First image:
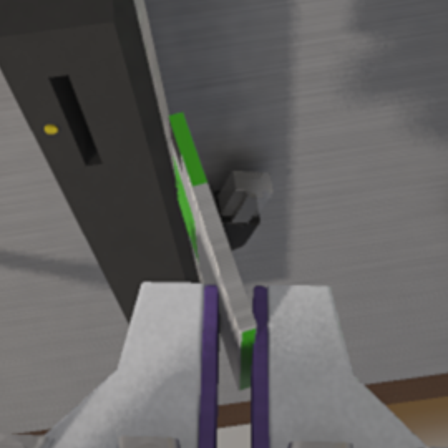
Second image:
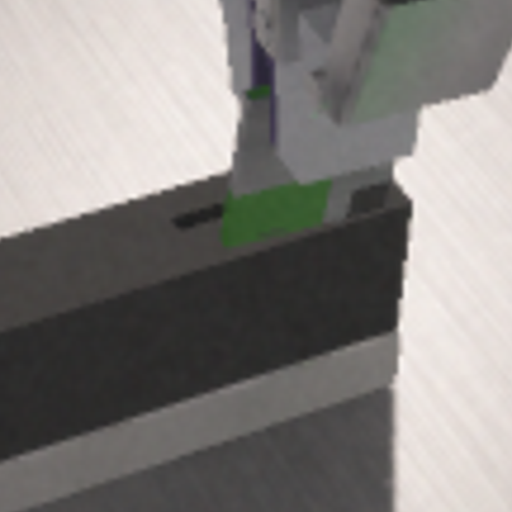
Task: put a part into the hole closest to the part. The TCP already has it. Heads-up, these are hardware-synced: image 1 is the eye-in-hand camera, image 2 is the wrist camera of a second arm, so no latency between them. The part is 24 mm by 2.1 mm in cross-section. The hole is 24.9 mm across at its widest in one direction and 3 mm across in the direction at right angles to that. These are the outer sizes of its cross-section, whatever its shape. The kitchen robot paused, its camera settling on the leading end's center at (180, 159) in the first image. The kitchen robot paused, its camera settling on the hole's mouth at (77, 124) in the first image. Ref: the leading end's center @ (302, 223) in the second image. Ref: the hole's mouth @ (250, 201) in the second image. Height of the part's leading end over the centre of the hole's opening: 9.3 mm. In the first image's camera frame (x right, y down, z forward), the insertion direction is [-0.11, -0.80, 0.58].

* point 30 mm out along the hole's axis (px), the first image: (77, 303)
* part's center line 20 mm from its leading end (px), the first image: (218, 277)
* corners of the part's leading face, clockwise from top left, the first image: (167, 114), (182, 111), (190, 197), (178, 200)
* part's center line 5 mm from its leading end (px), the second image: (306, 202)
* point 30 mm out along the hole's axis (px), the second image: (256, 43)
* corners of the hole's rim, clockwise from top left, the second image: (170, 218), (320, 172), (329, 185), (178, 231)
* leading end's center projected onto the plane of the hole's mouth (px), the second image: (299, 270)
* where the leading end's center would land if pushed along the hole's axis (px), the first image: (175, 110)
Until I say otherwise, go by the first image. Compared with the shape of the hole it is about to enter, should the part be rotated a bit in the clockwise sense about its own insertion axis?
No
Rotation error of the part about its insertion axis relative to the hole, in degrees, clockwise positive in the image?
+3
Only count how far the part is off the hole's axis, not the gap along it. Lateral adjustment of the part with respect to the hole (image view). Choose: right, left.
Left
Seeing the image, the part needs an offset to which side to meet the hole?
The left
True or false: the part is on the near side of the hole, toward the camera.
True
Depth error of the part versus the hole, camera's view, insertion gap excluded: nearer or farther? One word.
nearer
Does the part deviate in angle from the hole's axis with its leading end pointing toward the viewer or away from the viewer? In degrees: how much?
1 degree away
